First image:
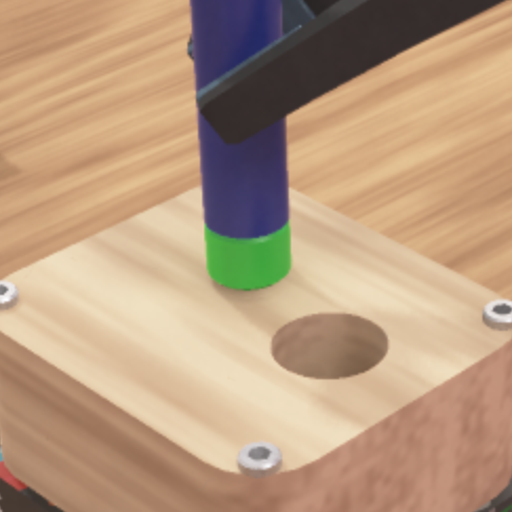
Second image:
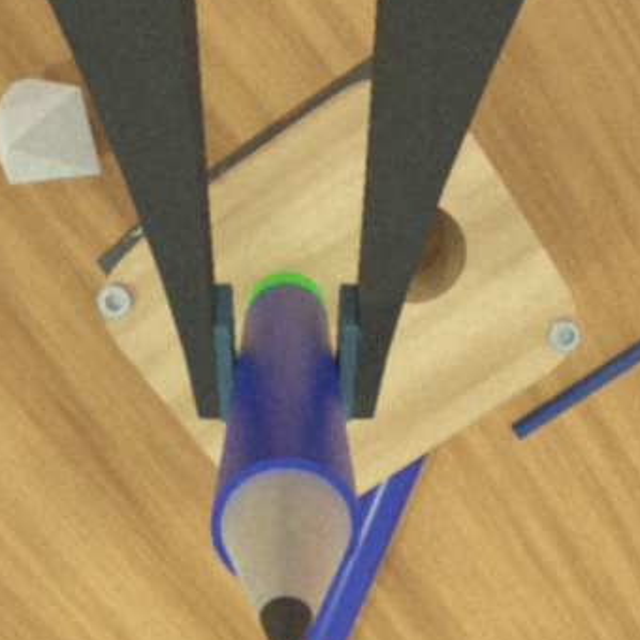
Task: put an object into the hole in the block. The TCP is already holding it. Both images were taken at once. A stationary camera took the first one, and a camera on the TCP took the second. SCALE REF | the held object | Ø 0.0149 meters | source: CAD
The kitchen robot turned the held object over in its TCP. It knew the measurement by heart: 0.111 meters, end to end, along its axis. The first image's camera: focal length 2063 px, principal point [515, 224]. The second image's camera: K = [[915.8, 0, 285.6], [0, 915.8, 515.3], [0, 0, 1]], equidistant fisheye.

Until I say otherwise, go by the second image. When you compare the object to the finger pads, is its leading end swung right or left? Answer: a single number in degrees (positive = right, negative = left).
0
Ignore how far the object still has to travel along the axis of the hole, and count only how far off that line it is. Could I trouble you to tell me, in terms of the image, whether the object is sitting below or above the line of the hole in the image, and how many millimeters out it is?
Below, 10.9 mm
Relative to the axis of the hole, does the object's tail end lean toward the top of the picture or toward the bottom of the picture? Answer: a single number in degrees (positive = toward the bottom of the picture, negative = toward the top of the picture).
0
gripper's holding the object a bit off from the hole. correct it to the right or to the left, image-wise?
to the right
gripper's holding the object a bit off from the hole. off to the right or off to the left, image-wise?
to the left
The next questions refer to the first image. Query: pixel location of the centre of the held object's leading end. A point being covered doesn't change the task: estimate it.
[249, 270]
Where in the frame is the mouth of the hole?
[329, 345]
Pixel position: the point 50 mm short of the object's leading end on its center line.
[236, 12]
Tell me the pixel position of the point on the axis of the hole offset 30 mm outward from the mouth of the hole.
[325, 190]
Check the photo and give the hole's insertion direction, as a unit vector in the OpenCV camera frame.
[-0.02, 0.86, 0.52]
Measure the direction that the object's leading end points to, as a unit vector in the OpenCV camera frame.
[-0.02, 0.86, 0.52]
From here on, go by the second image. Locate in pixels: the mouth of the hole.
[414, 252]
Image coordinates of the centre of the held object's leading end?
[286, 308]
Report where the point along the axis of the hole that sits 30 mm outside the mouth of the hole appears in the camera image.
[440, 287]
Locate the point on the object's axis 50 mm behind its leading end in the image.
[286, 395]
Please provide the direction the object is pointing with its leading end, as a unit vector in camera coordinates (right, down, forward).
[0.00, -0.45, 0.89]
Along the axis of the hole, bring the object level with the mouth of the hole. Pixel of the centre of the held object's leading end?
[286, 307]
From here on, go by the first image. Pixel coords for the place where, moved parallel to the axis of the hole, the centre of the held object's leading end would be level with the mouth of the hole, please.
[249, 275]
